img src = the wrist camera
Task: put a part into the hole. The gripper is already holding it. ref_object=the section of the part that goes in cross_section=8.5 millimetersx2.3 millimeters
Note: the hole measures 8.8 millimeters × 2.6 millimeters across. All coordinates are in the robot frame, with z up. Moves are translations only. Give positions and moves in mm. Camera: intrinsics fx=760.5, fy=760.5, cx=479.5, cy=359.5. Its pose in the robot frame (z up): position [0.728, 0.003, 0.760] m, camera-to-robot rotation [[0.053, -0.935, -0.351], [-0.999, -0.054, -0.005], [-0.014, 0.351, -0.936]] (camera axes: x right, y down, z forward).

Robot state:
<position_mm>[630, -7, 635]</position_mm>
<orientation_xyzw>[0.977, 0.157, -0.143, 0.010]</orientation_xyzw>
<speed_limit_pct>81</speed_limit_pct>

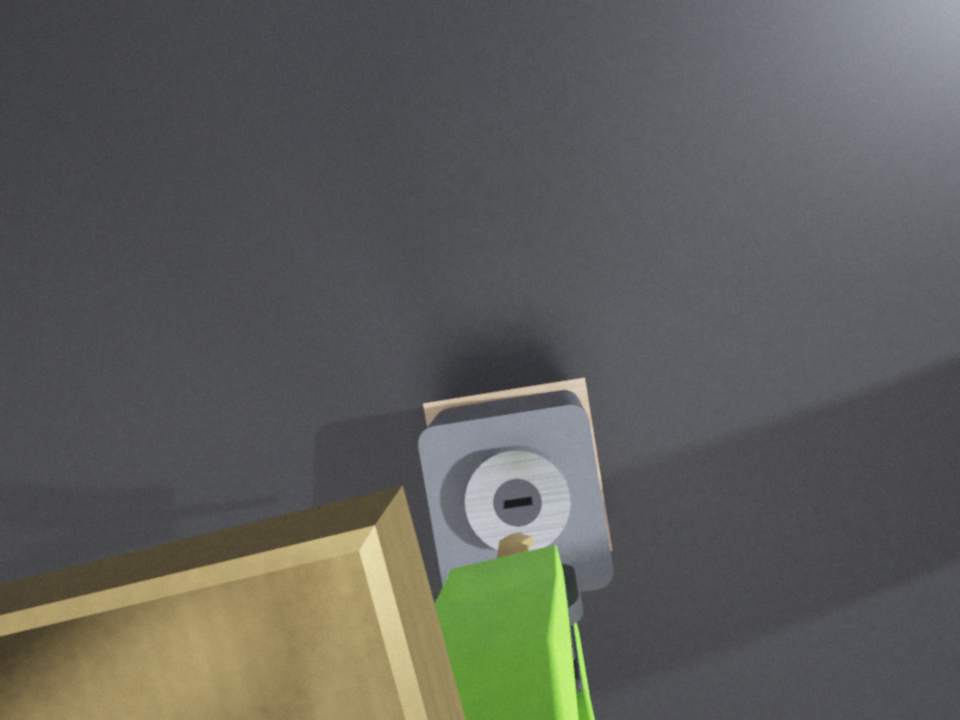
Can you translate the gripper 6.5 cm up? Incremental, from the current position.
[0, 0, 65]

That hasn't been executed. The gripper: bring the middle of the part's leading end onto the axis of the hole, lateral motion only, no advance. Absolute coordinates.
[630, -7, 635]
